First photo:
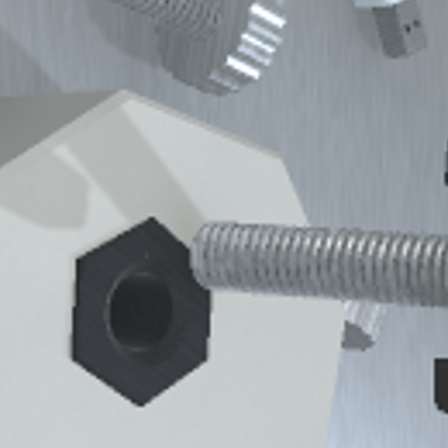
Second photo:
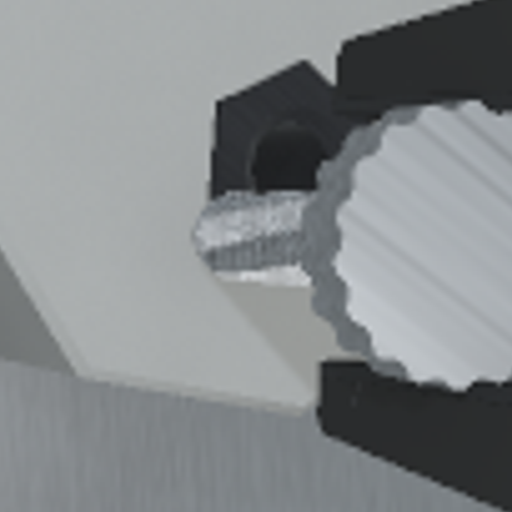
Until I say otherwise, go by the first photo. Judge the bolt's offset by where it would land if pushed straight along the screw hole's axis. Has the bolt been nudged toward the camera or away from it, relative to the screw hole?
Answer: Away from it
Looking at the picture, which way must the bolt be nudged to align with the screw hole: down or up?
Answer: Down
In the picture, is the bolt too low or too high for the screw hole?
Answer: It's too high in the picture.
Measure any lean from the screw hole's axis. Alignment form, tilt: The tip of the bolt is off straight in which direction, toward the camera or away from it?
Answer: The tip is off straight by 12° toward the camera.
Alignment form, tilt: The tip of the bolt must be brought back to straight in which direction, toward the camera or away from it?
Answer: The tip must be brought back 12° away from the camera.
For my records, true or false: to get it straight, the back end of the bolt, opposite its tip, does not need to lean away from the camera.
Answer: True
